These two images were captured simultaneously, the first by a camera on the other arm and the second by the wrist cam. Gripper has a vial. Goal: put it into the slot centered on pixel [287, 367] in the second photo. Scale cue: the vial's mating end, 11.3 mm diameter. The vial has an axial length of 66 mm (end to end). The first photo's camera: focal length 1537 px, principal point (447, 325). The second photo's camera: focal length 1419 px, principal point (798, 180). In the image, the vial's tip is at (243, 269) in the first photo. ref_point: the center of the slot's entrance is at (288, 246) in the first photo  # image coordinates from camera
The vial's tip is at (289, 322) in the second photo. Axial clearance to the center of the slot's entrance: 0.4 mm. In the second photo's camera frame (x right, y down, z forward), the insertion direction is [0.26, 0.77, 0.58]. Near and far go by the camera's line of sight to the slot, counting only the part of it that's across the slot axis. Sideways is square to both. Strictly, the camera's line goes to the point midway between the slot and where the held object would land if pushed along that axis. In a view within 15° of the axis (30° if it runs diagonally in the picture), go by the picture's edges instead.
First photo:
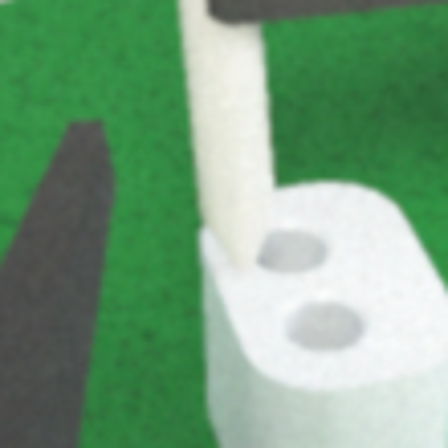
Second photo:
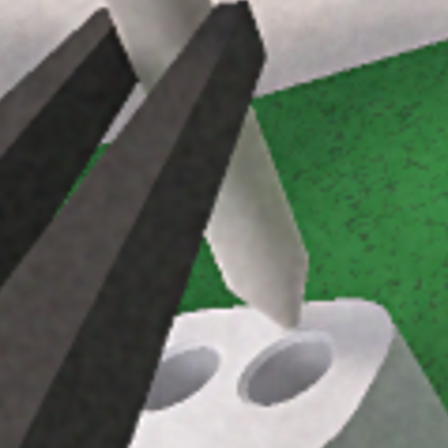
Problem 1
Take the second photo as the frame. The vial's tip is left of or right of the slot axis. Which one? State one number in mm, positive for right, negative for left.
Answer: 3.5
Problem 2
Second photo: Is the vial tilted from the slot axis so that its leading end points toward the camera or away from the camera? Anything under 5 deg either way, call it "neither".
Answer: Away
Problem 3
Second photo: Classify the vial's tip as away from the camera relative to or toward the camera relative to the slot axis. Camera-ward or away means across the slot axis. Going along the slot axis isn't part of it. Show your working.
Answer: The second photo: leading end at (289, 322), slot at (287, 367)
The first photo: leading end at (243, 269), slot at (288, 246)
Let g be the gap along the axis, d the offset away from the second photo's camera, and s the offset to the right in the second photo
s ≈ 3.5 mm
In the second photo it looks 5.3 mm out along the axis: 0.84 g + 0.55 d - 0.01 s = 5.3
In the first photo it looks -3.7 mm out along the axis: 0.78 g - 0.56 d + 0.28 s = -3.7
Solving: g = 0.5 mm, d = 9.0 mm
Answer: Away
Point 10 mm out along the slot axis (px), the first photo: (289, 197)
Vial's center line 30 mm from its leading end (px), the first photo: (227, 92)
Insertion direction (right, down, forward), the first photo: [-0.07, 0.75, 0.66]
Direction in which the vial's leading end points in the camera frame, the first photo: [0.01, 0.86, 0.52]
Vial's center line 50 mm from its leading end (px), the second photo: (169, 27)
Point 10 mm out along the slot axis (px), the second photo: (252, 315)
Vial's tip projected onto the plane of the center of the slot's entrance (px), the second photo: (290, 324)
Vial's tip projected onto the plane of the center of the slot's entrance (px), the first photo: (243, 271)
